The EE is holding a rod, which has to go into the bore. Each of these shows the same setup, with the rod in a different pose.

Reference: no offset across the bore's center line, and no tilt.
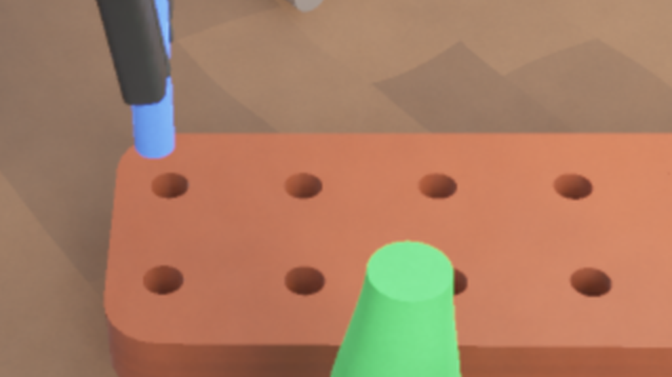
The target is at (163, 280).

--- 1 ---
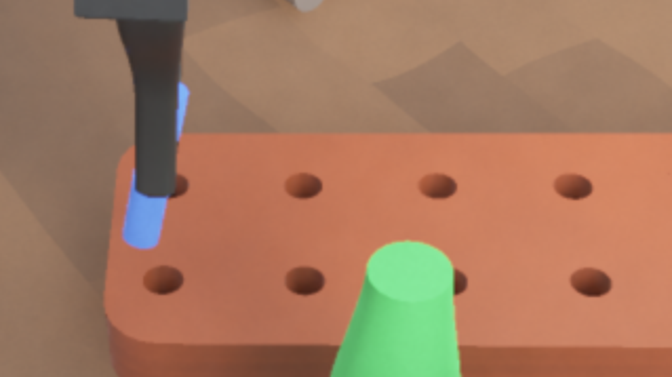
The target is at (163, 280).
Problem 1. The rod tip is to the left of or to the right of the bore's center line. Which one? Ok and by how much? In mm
left, 3.3 mm
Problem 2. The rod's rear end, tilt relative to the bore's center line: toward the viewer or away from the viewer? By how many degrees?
away, 5°
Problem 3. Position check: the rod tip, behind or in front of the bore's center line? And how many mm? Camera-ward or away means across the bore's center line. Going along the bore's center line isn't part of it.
behind, 2.7 mm

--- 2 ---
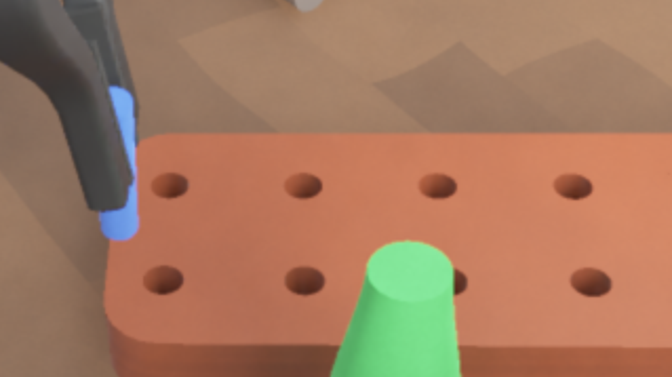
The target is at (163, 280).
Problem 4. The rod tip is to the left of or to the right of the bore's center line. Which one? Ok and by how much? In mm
left, 6.6 mm
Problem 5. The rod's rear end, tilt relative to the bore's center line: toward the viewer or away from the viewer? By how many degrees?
toward, 9°
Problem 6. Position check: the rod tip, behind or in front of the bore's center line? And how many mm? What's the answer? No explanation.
behind, 1.0 mm

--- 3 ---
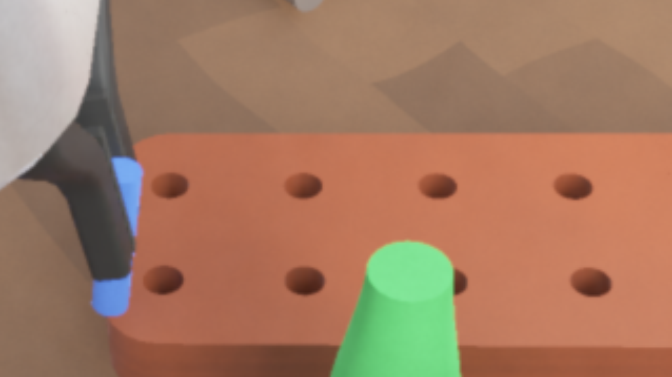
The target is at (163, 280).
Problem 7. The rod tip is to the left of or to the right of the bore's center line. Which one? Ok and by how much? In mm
left, 9.3 mm
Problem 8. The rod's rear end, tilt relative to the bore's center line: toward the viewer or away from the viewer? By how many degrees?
away, 1°
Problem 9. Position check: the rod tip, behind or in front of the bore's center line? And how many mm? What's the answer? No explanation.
in front, 5.1 mm

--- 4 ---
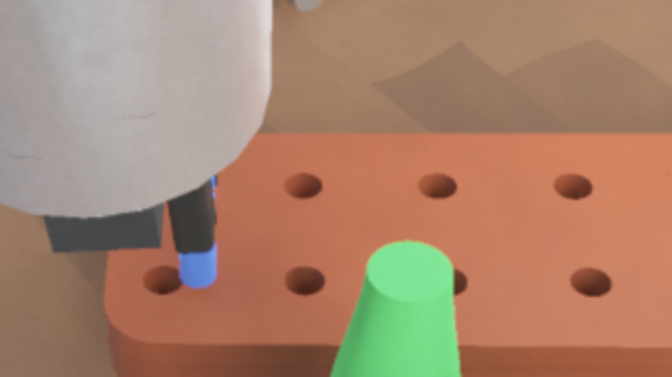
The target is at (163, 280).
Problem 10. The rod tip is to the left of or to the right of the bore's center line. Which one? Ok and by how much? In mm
right, 6.0 mm
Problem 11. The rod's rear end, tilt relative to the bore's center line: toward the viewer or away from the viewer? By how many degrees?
0°
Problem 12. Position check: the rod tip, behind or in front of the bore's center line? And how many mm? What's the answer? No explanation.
in front, 0.9 mm

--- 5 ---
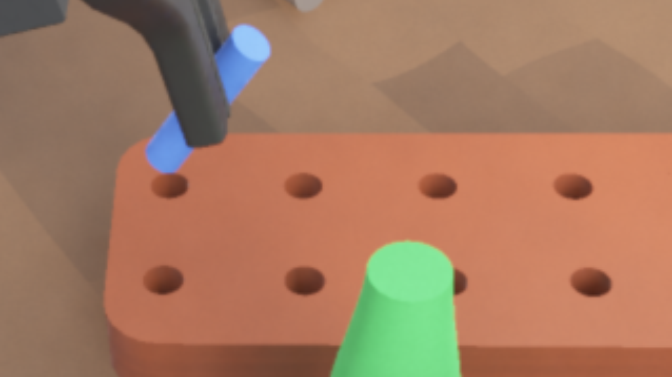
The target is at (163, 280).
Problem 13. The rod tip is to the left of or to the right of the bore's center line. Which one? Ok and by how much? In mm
right, 1.2 mm
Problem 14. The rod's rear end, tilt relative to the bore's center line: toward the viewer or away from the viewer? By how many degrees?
toward, 13°
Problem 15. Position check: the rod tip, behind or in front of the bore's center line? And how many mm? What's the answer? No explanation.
behind, 3.4 mm

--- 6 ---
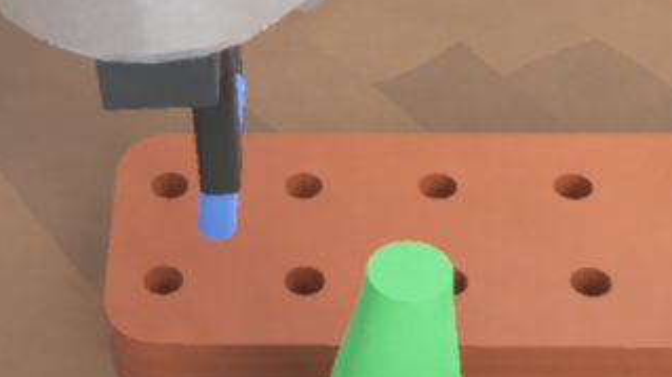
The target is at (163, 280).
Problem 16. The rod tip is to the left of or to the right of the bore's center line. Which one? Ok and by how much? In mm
right, 9.3 mm
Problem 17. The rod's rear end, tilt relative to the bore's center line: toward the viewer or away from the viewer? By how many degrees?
away, 1°
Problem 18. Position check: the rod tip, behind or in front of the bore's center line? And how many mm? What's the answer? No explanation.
behind, 0.6 mm

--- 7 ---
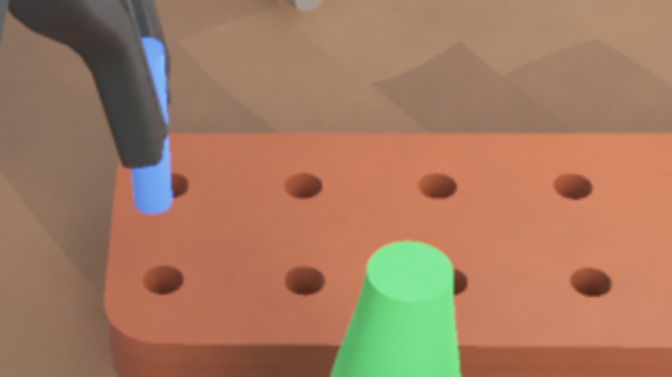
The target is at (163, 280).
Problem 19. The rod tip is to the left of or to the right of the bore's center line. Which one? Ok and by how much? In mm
left, 0.9 mm
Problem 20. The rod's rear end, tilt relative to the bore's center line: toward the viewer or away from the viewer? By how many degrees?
0°
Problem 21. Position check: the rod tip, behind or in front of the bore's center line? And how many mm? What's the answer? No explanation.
in front, 1.6 mm
